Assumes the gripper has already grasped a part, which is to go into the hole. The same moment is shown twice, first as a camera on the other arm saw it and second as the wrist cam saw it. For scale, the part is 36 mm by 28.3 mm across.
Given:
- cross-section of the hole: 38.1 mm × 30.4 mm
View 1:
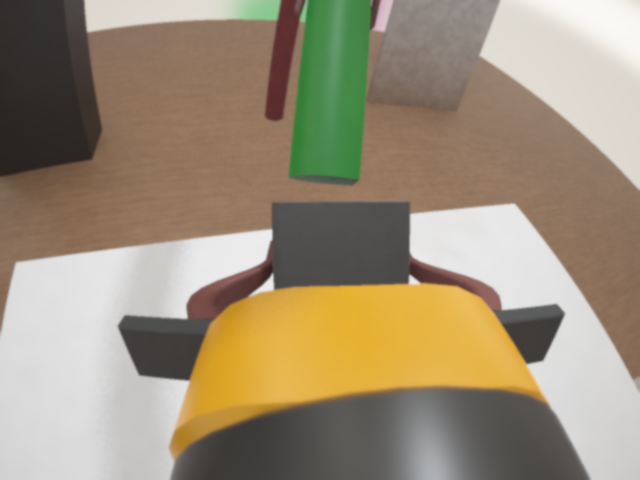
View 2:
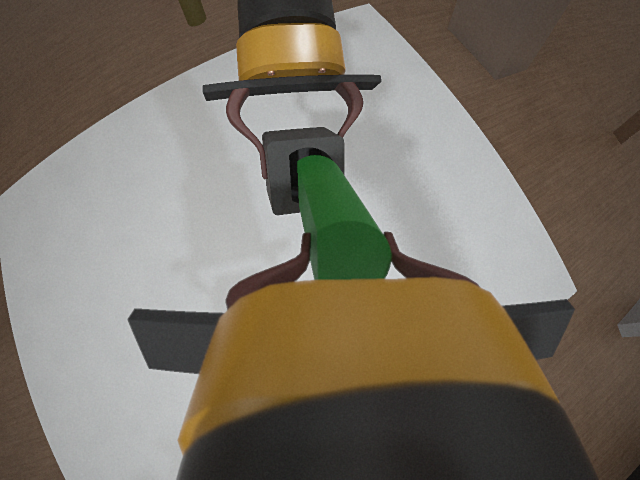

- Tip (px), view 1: (331, 180)
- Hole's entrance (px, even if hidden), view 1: (337, 202)
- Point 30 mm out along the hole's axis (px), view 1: (336, 130)
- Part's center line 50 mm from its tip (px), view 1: (340, 70)
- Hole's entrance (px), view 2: (307, 176)
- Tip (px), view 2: (314, 183)
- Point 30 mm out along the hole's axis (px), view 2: (318, 191)
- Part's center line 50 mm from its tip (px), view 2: (326, 215)
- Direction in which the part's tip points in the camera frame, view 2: [-0.13, -0.46, 0.88]
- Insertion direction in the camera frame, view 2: [-0.23, -0.44, 0.87]
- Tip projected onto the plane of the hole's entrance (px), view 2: (311, 179)
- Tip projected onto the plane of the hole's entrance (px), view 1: (331, 202)
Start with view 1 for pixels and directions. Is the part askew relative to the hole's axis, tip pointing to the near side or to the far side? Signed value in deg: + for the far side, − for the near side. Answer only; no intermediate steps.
-1
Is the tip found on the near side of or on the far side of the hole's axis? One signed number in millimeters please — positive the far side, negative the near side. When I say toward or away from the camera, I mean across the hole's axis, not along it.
2
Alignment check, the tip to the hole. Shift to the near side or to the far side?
Near side
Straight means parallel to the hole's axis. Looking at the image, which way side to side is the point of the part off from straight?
Left
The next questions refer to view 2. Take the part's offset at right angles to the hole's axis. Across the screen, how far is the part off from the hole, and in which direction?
2 mm to the right
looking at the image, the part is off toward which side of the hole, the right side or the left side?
the right side
